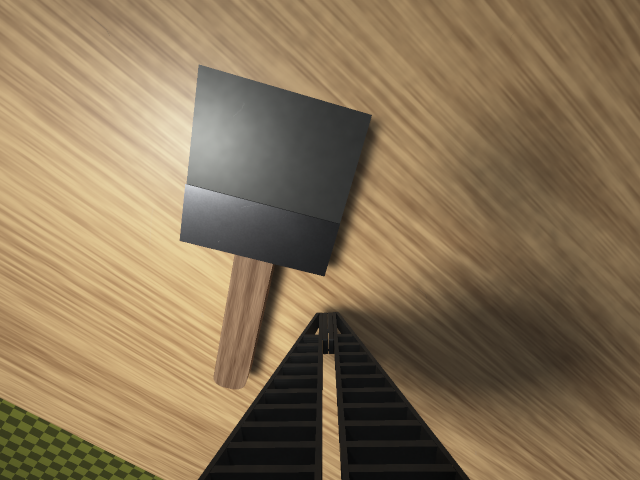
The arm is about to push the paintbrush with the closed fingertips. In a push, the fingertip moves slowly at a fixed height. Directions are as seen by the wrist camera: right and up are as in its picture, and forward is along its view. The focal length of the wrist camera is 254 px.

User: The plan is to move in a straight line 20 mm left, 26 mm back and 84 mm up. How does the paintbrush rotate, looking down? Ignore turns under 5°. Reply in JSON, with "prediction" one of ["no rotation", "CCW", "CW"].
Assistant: {"prediction": "CCW"}
